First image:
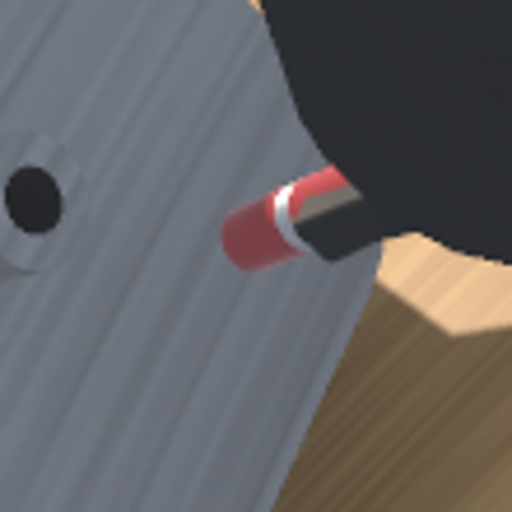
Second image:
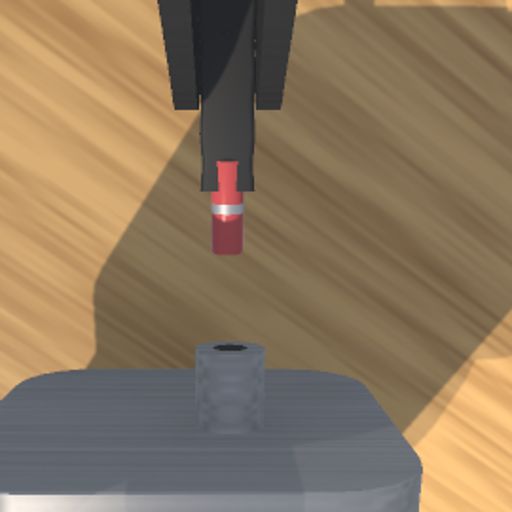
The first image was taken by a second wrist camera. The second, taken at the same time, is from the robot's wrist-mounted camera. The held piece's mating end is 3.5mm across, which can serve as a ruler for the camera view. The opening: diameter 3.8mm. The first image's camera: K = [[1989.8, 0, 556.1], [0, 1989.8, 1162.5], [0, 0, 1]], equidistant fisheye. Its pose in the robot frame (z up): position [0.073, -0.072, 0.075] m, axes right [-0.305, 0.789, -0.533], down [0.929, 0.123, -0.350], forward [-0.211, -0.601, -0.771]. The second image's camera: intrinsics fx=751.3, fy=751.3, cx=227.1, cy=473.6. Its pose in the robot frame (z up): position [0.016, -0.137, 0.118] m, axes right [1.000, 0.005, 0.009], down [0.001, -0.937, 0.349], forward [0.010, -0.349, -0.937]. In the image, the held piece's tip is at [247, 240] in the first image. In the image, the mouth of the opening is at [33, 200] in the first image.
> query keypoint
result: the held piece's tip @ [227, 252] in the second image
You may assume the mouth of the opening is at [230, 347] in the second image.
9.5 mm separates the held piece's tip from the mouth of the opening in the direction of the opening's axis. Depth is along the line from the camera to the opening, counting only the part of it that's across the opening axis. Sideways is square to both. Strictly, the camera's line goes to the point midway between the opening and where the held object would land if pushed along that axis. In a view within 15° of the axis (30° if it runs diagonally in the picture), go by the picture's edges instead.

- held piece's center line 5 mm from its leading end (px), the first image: [312, 213]
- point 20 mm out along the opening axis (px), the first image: [312, 106]
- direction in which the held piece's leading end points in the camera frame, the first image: [-0.73, -0.08, 0.68]
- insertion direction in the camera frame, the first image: [-0.79, -0.12, 0.60]
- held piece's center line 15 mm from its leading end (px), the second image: [227, 105]
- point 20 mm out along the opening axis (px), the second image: [231, 148]
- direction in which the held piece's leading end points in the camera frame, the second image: [0.00, 0.89, 0.45]
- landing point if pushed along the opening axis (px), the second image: [227, 336]
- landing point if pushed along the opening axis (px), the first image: [123, 275]
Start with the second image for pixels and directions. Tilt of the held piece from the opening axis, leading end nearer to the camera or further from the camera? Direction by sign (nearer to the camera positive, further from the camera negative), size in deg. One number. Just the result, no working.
-6.5
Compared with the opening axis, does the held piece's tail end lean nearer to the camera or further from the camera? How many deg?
nearer, 6.5 degrees
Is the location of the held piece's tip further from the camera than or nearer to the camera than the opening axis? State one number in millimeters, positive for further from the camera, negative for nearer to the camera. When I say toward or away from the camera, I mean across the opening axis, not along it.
+6.9
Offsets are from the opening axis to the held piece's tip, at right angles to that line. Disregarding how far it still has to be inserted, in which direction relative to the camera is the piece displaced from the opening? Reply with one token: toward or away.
away
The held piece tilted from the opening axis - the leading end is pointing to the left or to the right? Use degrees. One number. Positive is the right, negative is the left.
+0.3
